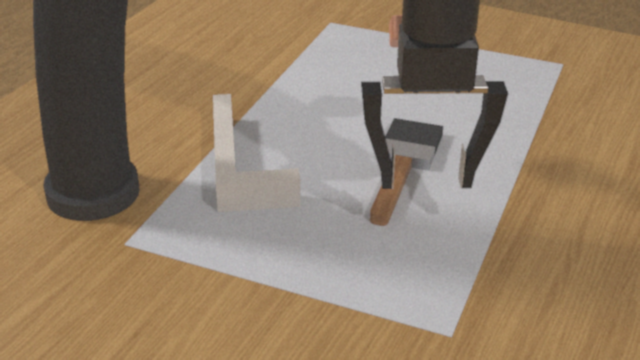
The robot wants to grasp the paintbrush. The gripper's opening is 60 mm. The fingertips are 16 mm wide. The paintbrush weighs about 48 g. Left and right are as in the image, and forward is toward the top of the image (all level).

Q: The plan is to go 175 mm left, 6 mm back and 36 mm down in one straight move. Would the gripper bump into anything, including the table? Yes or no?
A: No
